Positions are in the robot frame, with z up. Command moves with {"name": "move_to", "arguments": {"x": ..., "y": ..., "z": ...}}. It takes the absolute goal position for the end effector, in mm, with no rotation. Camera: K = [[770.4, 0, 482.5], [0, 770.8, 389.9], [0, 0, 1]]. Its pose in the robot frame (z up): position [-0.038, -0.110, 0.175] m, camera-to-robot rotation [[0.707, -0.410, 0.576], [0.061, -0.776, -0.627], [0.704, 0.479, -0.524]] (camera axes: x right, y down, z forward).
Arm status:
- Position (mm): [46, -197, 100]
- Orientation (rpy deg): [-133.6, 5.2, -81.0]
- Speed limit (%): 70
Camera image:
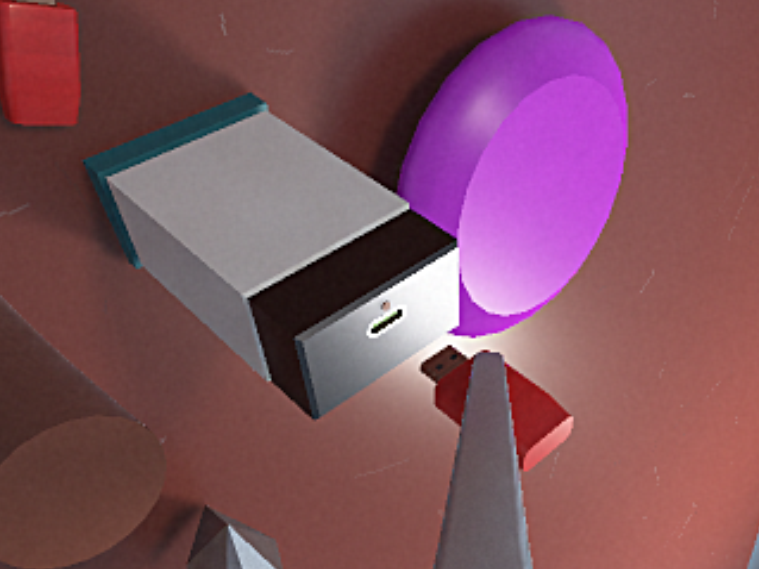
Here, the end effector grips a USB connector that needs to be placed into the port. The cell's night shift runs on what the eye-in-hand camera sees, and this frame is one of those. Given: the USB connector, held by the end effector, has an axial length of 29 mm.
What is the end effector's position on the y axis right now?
-197 mm
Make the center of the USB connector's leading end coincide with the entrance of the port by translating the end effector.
{"name": "move_to", "arguments": {"x": 46, "y": -196, "z": 86}}
